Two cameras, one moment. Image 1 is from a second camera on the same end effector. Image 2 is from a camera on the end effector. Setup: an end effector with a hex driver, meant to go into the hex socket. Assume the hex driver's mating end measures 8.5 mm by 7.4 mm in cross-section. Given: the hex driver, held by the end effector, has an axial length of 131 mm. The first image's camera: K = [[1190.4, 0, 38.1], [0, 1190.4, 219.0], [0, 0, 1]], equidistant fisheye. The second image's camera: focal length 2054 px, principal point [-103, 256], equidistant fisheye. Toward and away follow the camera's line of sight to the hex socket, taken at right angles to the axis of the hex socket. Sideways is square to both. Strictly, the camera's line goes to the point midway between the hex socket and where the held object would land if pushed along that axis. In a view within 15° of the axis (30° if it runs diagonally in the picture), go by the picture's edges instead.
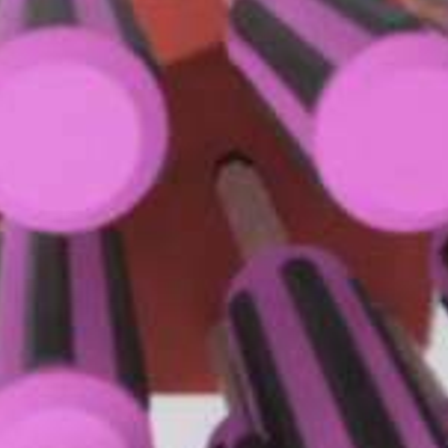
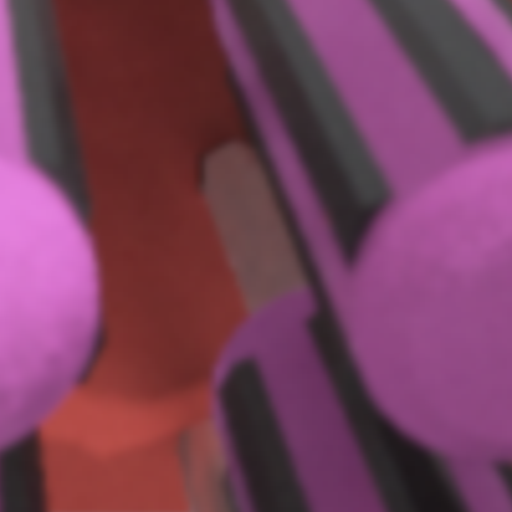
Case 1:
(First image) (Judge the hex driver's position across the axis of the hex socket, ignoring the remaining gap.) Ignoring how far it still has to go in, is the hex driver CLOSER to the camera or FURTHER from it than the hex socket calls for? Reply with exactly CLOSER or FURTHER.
FURTHER
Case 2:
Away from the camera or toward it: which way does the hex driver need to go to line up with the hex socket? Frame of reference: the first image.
toward
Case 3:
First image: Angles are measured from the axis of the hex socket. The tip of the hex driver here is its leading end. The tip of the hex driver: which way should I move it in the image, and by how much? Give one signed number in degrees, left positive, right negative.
2°
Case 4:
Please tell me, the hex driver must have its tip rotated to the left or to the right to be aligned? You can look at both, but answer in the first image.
To the left.
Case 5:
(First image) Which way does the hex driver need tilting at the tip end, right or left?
Left
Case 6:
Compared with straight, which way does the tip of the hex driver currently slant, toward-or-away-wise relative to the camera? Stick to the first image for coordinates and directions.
Toward the camera
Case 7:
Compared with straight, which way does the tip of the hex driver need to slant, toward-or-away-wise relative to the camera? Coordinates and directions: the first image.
Away from the camera
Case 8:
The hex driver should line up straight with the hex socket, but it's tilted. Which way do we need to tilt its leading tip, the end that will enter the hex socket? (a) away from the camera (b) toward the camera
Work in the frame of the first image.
a
